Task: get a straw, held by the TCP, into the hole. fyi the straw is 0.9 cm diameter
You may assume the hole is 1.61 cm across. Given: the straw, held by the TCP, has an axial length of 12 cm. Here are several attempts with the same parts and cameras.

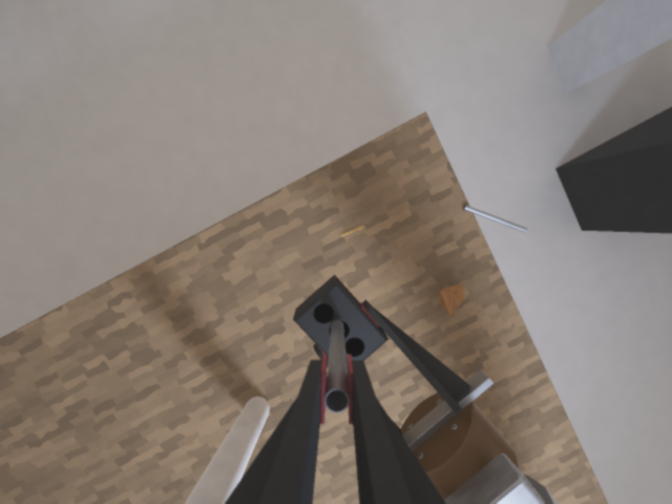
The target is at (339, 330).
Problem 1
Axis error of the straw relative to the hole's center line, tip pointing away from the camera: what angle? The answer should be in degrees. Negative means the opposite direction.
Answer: 7

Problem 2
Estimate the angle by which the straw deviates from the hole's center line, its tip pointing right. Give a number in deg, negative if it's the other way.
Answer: 2
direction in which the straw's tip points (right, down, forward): [0.01, 0.02, 1.00]

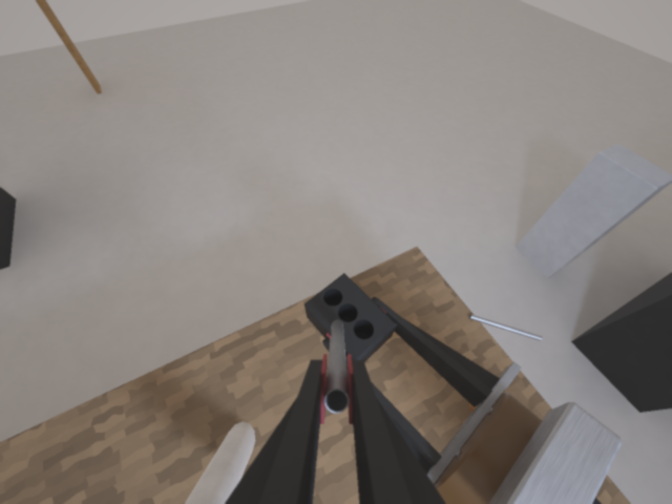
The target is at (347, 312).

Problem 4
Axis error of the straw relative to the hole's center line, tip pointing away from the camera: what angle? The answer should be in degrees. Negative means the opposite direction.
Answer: 33

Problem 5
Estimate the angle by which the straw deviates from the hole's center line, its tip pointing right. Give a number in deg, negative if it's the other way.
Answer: -2
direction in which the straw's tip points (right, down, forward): [0.01, 0.02, 1.00]

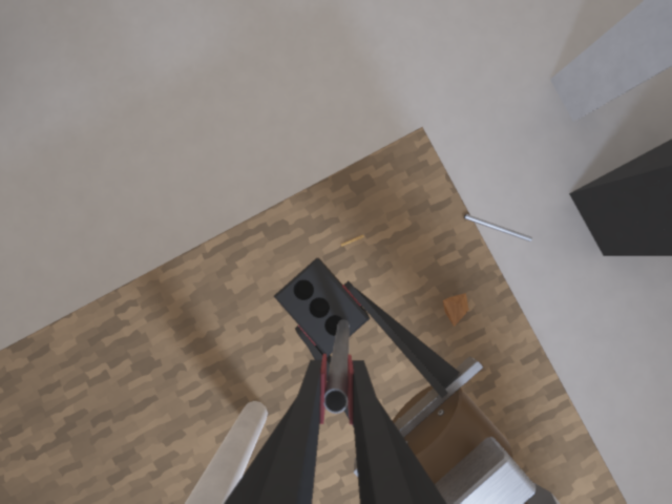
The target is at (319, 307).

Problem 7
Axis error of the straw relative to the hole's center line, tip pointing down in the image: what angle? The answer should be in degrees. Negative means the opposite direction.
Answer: 0

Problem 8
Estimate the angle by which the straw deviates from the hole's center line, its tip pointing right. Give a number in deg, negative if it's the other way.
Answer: 2
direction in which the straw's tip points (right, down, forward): [0.05, 0.02, 1.00]

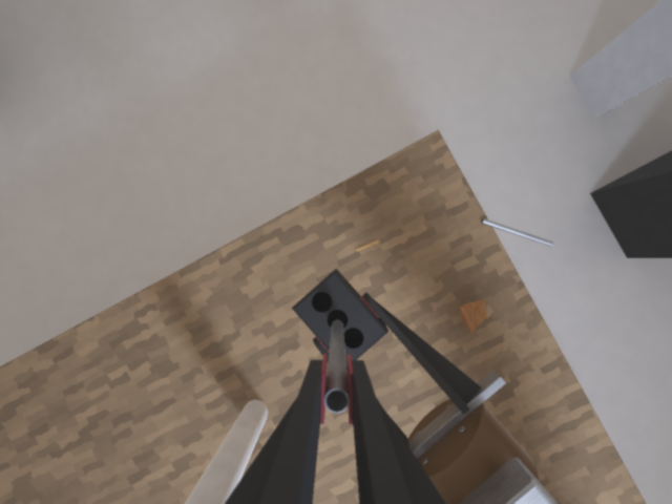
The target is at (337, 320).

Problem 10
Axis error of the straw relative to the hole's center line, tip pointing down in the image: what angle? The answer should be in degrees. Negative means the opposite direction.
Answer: 0

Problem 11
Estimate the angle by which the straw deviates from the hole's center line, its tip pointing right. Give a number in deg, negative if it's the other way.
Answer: -2
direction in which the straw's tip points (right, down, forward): [0.01, 0.02, 1.00]

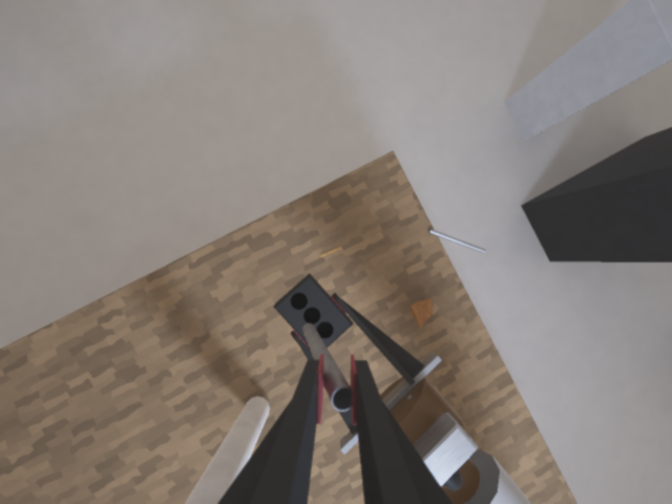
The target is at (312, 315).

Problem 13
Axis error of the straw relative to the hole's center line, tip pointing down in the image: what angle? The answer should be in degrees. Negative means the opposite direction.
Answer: 1

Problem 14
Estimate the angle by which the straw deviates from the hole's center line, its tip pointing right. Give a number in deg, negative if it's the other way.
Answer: -6
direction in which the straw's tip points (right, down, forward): [-0.20, 0.04, 0.98]

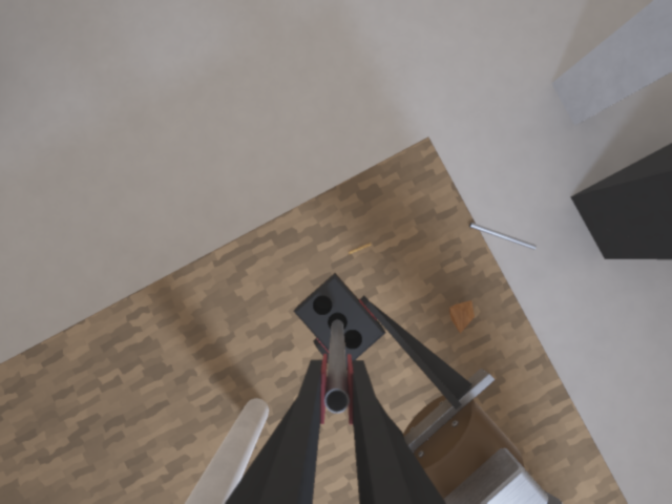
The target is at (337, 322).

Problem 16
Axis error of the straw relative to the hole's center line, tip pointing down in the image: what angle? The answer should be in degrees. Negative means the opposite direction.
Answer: 0

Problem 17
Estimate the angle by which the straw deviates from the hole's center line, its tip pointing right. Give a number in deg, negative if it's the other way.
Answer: 0
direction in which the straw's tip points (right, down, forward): [0.01, 0.02, 1.00]

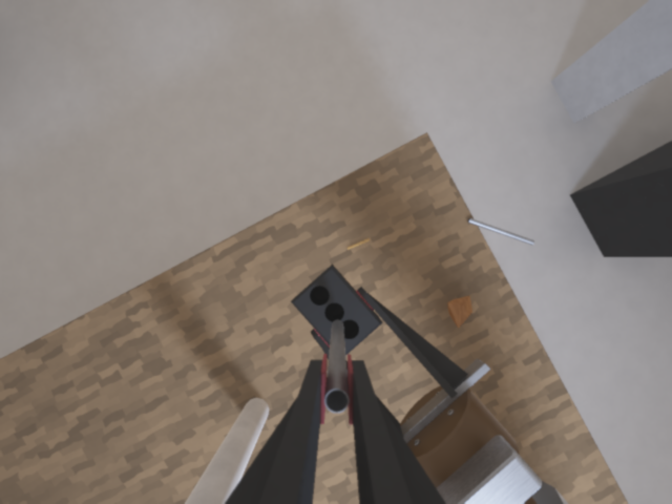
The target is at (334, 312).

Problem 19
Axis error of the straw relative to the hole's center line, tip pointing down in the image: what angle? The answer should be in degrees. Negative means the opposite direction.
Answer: 0

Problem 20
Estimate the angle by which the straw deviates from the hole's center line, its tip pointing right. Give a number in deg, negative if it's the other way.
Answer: 0
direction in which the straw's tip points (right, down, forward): [0.01, 0.02, 1.00]

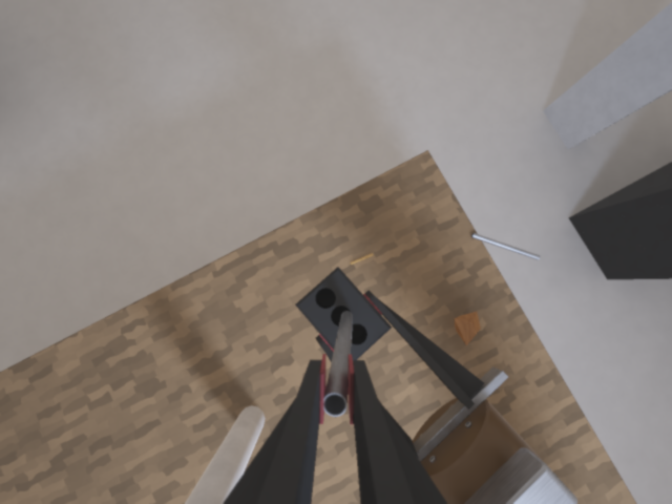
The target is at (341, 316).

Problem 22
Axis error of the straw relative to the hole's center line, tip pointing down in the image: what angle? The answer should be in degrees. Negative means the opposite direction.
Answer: -9

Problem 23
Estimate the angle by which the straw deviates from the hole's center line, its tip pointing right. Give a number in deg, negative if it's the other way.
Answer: 4
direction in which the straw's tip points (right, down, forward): [0.07, -0.05, 1.00]
